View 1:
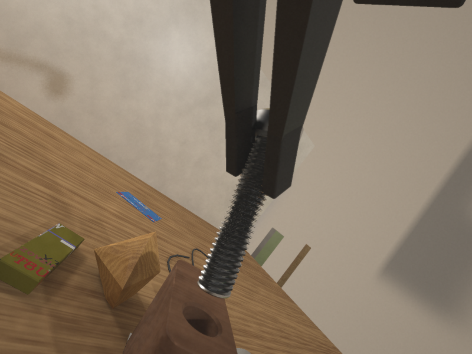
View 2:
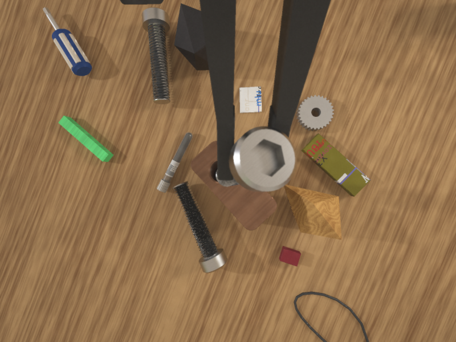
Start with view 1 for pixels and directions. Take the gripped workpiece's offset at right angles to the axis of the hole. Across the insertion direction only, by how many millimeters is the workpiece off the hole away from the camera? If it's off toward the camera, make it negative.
+6.5 mm

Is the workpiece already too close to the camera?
No

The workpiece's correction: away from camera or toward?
Toward the camera.

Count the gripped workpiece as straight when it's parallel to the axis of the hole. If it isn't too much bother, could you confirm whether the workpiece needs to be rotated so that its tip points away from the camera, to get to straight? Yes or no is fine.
Yes

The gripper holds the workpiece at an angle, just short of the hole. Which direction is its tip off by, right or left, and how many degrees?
Right, 10 degrees

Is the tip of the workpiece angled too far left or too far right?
Too far right

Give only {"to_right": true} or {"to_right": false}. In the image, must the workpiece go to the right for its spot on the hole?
{"to_right": true}

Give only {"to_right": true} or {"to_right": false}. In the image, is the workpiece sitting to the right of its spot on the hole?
{"to_right": false}
